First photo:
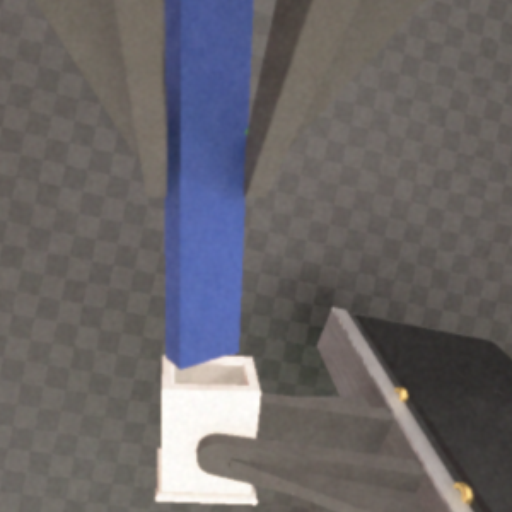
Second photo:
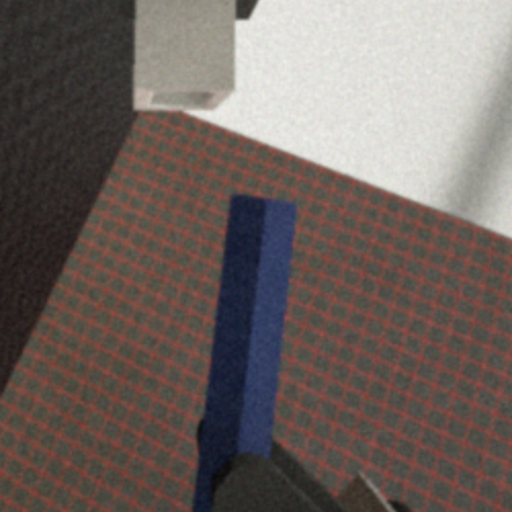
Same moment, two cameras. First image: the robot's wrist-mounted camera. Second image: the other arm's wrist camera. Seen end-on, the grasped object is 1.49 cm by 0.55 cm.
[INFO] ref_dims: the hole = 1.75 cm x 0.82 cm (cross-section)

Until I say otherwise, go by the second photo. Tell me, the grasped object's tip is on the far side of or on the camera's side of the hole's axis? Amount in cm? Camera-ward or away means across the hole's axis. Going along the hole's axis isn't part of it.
far side, 0.47 cm
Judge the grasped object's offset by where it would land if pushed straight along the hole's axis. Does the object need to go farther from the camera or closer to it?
Closer to the camera, by 4.7 mm.
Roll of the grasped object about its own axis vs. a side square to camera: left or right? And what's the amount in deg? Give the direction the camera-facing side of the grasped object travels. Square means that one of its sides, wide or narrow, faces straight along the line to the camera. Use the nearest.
left, 19°
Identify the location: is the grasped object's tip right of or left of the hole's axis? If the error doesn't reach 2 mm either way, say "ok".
right
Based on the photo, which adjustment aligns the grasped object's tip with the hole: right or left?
left
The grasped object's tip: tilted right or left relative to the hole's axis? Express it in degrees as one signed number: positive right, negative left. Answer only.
7
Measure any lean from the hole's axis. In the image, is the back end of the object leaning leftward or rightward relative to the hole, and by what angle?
Leftward, 7°
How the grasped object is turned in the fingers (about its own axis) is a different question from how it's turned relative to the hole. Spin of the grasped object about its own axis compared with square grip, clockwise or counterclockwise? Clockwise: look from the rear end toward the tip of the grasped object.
counterclockwise
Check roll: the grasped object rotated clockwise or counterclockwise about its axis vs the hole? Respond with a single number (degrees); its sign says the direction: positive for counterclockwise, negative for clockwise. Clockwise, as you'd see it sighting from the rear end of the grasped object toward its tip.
31
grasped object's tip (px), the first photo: [202, 357]
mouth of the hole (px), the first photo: [209, 372]
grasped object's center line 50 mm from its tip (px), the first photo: [207, 112]
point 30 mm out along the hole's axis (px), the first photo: [214, 263]
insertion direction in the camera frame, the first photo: [0.01, 0.91, 0.40]
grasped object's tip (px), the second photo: [265, 197]
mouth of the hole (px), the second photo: [178, 101]
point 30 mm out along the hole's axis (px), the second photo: [175, 301]
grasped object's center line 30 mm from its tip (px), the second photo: [242, 398]
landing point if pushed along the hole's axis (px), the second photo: [265, 105]
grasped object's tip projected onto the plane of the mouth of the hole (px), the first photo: [200, 411]
